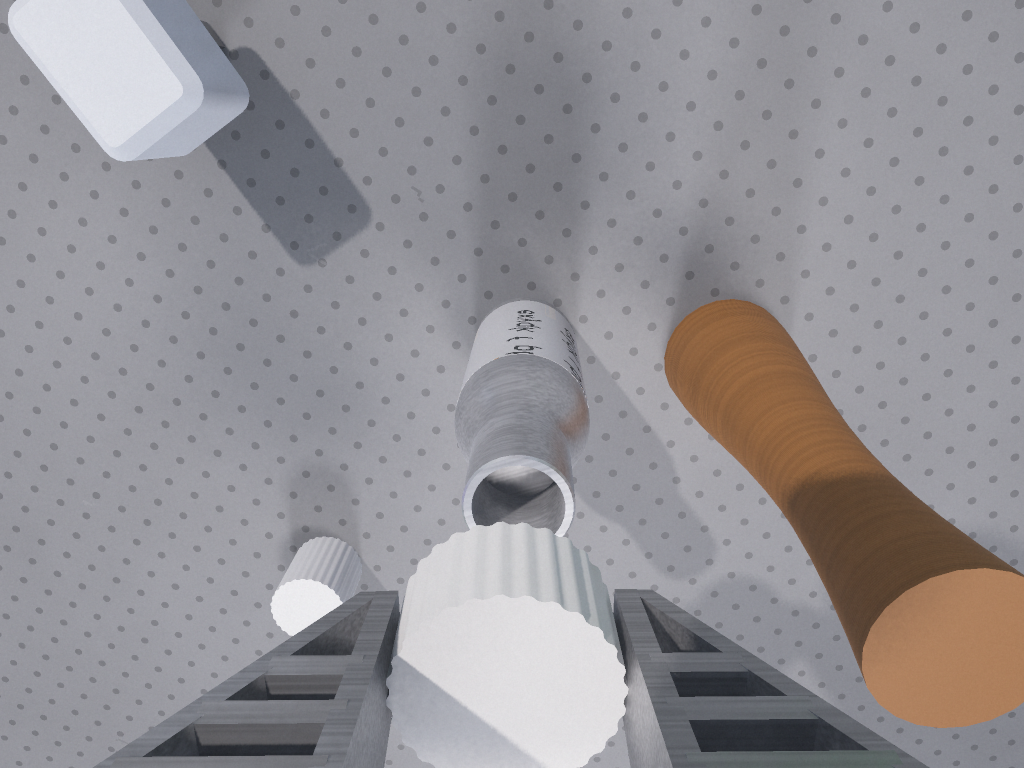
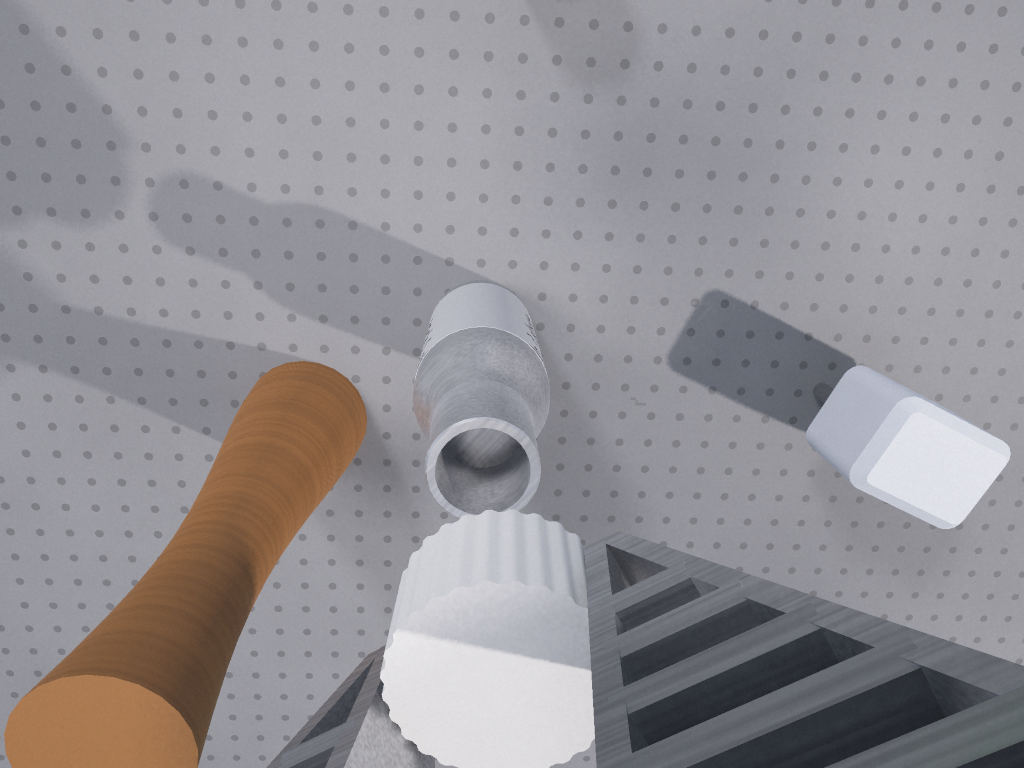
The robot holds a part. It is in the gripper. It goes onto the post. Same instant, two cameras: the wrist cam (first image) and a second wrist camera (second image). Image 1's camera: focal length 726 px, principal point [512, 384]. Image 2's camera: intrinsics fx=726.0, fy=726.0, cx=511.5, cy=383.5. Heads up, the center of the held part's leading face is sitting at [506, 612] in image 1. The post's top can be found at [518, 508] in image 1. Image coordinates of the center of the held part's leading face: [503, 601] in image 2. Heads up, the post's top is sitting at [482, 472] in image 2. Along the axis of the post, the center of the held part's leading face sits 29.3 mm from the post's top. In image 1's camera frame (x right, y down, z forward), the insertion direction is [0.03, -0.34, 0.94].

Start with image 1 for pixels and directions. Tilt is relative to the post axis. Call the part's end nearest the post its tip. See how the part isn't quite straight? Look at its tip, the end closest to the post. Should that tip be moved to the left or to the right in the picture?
Right
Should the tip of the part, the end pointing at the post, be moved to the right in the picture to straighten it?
Yes
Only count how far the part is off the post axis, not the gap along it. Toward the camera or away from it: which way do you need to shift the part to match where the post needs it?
Away
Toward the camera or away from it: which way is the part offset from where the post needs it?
Toward
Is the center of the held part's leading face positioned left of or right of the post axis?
Left
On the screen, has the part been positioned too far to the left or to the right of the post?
It has been positioned too far to the left.
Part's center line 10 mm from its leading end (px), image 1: [506, 674]
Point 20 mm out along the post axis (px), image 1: [514, 585]
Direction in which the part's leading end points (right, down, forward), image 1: [-0.01, -0.34, 0.94]
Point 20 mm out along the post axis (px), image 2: [483, 541]
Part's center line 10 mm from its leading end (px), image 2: [502, 662]
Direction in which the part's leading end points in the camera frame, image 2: [-0.01, -0.34, 0.94]
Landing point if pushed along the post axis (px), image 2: [496, 485]
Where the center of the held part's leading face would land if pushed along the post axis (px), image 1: [513, 490]
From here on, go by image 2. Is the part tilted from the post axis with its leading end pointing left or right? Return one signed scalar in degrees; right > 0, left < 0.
2
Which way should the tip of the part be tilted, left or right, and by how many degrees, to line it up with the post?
Left, 2 degrees
